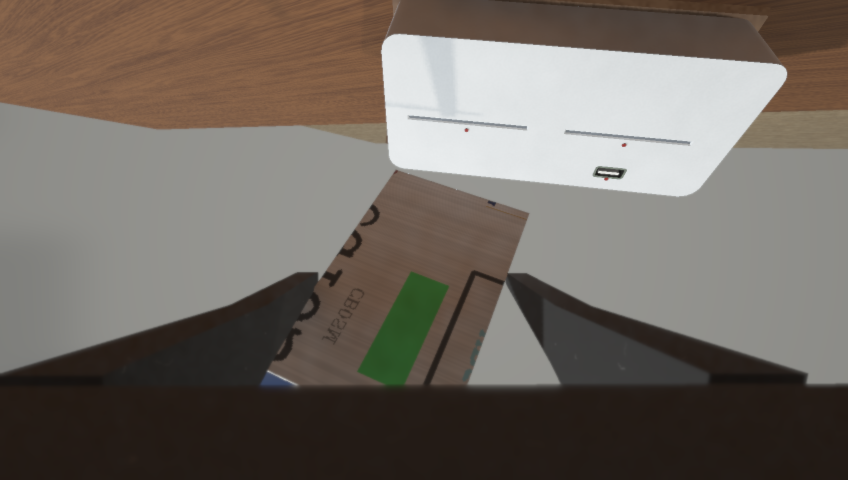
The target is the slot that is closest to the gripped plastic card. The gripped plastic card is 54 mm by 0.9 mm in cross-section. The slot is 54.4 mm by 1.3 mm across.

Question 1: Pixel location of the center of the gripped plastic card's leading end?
[460, 191]
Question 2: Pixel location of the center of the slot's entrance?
[467, 122]
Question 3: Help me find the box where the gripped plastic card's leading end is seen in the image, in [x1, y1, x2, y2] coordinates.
[399, 170, 526, 213]
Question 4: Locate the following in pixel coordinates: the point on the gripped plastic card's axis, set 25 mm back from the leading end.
[435, 238]
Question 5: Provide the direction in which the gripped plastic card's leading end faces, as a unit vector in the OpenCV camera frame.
[0.40, -0.73, 0.56]
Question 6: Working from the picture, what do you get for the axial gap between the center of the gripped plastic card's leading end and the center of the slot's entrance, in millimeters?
48 mm
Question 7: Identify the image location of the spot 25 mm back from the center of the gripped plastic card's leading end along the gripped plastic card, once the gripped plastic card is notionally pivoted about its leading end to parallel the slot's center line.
[454, 243]
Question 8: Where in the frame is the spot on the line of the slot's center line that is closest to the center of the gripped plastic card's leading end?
[459, 198]
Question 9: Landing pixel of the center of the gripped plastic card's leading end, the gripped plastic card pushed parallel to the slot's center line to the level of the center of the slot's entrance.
[468, 115]
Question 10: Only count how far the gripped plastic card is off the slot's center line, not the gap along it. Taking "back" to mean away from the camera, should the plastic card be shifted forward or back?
back
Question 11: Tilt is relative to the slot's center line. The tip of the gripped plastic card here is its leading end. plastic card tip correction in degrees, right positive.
-15.8
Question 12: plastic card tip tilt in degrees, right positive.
15.8
